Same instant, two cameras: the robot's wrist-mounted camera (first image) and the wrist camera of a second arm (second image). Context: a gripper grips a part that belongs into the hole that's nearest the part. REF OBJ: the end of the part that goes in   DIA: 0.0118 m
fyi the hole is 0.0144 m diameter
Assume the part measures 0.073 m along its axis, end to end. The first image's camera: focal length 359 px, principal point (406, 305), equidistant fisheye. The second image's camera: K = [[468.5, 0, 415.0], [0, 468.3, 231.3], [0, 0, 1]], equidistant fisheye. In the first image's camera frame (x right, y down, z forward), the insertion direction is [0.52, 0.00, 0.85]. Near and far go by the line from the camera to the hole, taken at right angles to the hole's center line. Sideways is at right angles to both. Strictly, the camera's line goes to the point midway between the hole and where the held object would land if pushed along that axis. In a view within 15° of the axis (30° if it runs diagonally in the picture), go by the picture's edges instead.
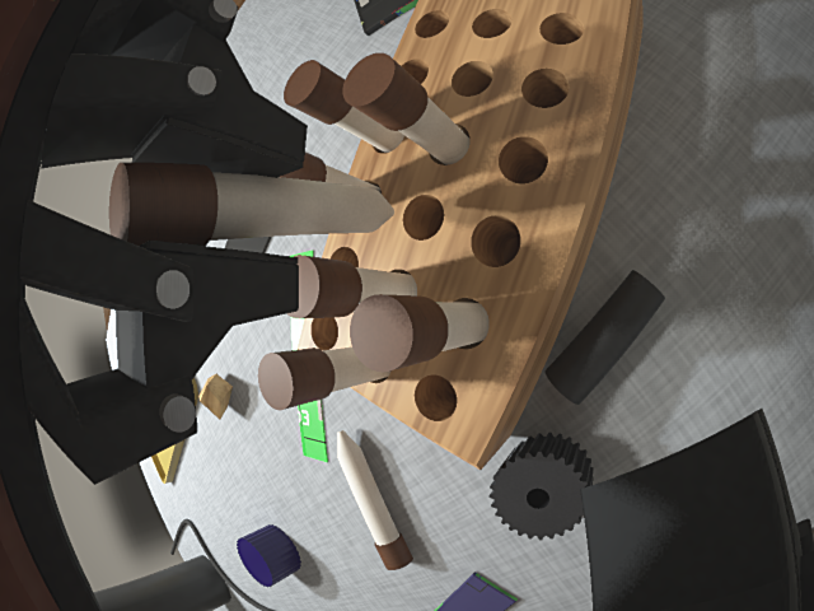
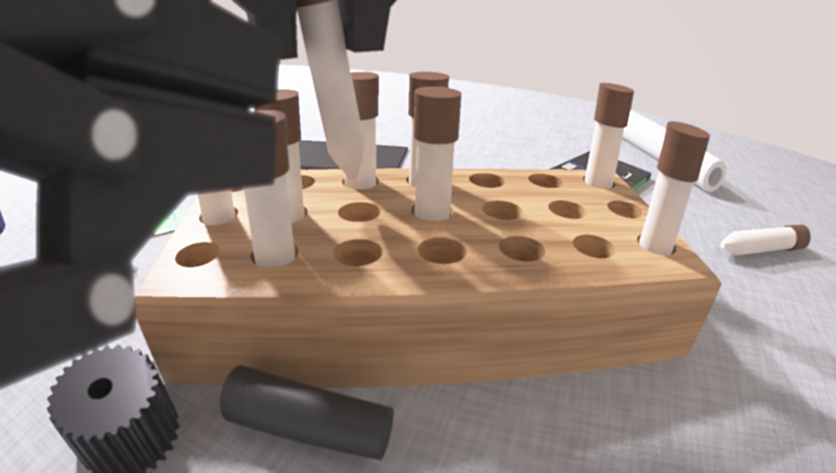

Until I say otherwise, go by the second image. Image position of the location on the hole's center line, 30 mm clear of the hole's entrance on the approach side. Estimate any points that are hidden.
(357, 124)

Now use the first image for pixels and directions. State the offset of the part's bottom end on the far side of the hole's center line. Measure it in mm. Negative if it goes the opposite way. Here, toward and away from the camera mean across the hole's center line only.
+4.4

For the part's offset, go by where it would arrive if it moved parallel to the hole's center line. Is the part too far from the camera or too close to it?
Too far from the camera, by 4.4 mm.

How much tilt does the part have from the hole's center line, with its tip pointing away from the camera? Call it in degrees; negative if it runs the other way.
+5

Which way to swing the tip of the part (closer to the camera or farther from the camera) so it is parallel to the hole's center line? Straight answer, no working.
Closer

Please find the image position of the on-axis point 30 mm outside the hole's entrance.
(360, 191)

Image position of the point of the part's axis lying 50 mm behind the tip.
(237, 206)

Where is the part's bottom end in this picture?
(390, 211)

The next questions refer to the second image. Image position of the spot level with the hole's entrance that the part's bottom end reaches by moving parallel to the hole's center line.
(354, 205)

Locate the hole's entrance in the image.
(359, 211)

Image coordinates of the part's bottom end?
(353, 177)

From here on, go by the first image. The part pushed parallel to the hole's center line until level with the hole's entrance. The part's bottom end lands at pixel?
(408, 219)

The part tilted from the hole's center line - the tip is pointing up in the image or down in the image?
Up

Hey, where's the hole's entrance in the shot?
(422, 217)

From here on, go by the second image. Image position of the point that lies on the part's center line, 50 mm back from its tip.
(321, 28)
